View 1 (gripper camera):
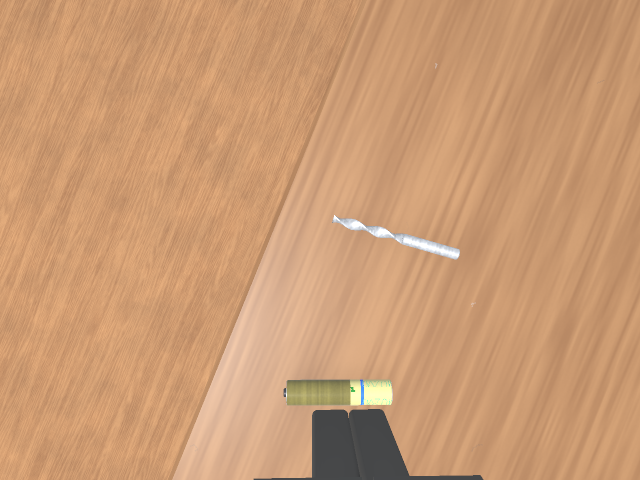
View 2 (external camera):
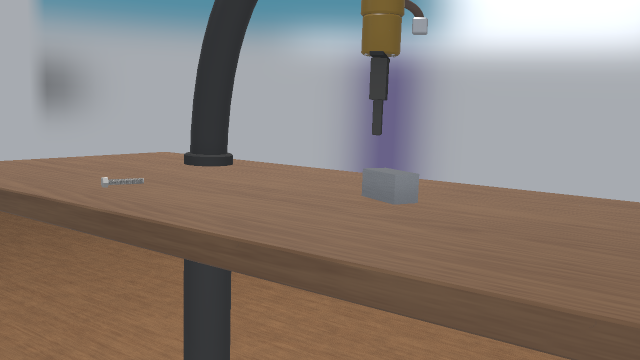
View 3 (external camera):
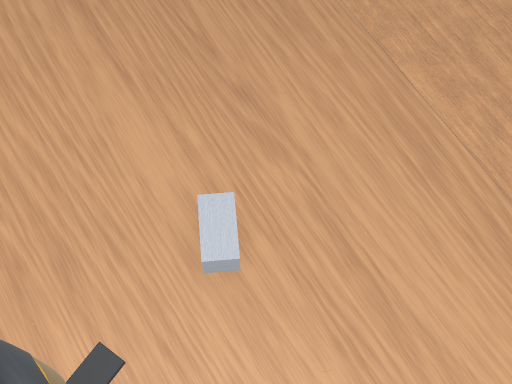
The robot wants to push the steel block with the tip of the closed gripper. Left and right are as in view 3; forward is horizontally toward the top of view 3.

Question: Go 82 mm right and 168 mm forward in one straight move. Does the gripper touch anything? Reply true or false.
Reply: false
